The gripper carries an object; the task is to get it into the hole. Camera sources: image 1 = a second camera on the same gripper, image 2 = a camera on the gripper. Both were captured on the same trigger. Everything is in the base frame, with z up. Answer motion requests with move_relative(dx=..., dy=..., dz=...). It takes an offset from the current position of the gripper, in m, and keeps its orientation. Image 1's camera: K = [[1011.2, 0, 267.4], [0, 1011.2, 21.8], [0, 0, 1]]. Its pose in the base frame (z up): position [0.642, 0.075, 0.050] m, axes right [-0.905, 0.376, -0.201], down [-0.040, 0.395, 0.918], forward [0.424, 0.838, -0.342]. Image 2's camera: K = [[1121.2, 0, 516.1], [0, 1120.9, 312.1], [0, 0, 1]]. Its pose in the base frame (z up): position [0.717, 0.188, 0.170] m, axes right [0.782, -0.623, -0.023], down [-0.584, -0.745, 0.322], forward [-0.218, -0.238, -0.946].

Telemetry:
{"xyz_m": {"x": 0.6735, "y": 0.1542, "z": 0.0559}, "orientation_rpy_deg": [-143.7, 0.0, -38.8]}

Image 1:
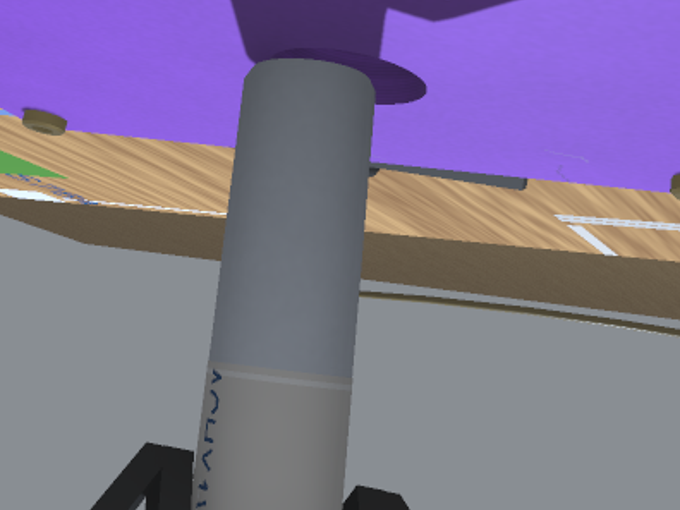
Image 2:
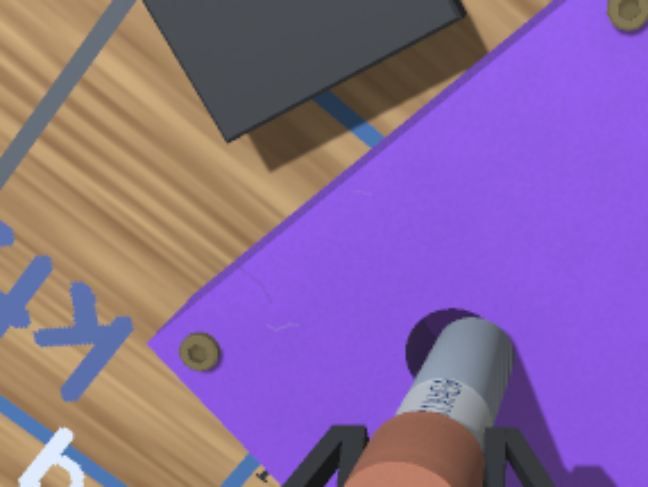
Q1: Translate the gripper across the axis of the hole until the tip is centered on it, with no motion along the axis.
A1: move_relative(dx=-0.0027, dy=0.0016, dz=0.0000)

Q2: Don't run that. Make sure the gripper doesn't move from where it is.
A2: move_relative(dx=0.0000, dy=0.0000, dz=0.0000)
